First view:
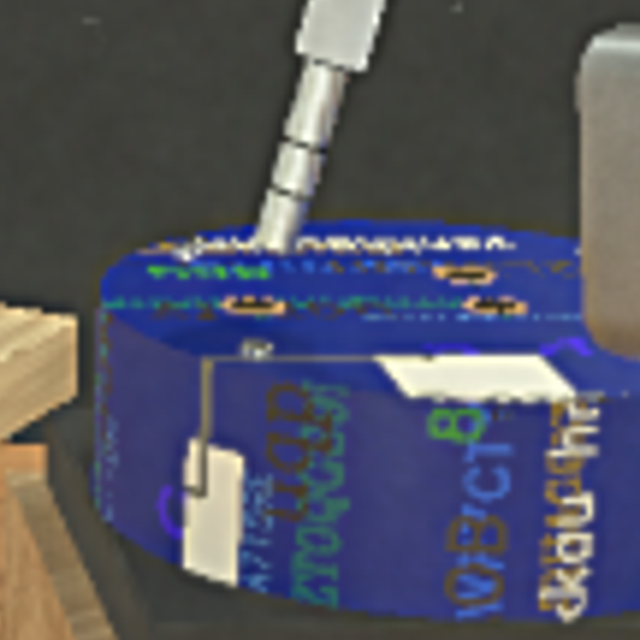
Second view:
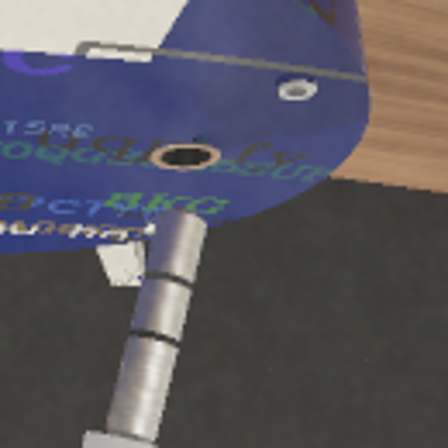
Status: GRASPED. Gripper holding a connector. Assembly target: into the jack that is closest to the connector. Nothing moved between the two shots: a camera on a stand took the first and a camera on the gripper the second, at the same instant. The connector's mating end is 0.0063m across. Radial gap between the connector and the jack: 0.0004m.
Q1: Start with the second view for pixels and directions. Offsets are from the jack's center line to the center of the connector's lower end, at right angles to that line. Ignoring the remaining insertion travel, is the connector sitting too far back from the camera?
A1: No.
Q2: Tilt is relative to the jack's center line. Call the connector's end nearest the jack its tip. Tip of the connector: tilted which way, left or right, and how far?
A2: 14.9° to the right
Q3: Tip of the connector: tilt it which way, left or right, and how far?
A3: 14.9° to the left
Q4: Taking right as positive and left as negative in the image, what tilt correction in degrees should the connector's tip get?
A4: -14.9°
